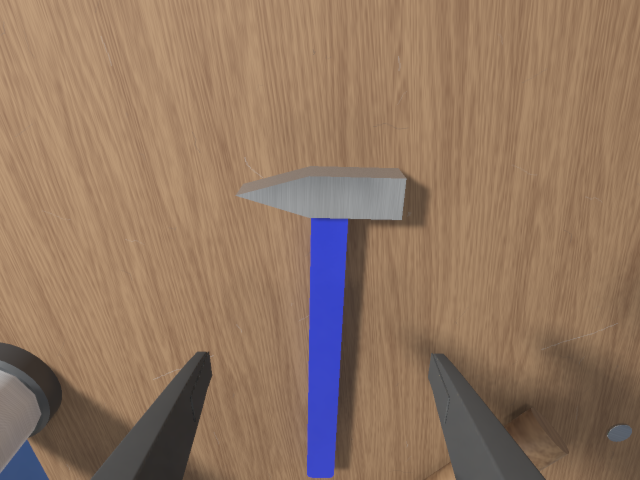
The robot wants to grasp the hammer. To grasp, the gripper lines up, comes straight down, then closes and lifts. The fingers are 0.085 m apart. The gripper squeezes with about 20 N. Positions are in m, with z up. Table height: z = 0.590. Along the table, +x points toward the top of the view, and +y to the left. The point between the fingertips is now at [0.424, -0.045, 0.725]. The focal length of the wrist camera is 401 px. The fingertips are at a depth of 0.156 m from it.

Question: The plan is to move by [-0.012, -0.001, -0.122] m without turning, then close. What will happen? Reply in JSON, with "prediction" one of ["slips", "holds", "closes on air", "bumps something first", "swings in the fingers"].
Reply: {"prediction": "holds"}

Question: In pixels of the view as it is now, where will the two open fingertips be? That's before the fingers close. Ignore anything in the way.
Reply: [260, 255] and [385, 256]

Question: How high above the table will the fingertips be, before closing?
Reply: 0.013 m
